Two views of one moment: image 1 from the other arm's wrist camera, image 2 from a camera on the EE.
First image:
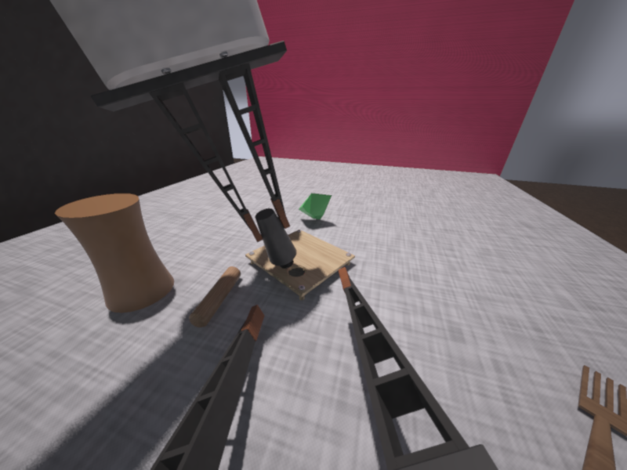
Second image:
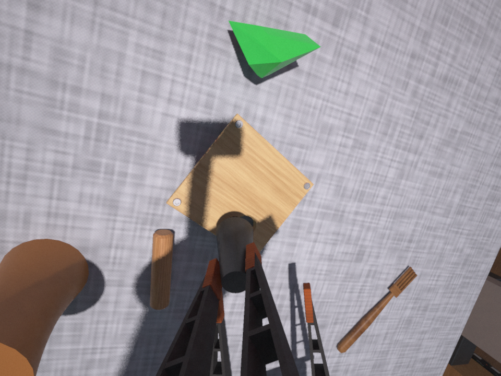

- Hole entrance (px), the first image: (296, 270)
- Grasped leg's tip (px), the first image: (286, 263)
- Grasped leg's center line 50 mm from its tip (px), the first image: (269, 226)
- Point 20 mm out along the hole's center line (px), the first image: (296, 254)
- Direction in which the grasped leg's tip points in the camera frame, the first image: [0.23, 0.76, 0.61]
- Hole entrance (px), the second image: (245, 225)
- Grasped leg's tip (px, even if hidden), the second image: (234, 224)
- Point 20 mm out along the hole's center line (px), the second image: (252, 235)
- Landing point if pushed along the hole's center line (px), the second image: (232, 222)
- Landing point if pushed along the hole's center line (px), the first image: (287, 267)
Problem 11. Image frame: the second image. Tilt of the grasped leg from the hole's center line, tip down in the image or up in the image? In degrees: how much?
Up, 9.8°
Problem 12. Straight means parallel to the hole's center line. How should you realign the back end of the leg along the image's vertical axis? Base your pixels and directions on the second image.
Tilt it up
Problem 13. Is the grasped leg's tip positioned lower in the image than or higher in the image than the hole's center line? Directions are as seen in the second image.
Higher
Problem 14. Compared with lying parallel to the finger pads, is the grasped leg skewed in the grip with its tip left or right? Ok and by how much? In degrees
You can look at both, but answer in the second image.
0.0°
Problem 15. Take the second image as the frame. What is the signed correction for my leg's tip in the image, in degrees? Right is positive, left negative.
-14.0°
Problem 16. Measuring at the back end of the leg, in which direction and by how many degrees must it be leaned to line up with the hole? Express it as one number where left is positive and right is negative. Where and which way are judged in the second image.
-14.0°
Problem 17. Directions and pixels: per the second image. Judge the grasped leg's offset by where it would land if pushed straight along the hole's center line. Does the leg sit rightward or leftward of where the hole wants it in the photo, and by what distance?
Leftward, 11 mm
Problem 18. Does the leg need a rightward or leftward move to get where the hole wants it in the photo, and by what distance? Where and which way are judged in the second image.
Rightward, 11 mm
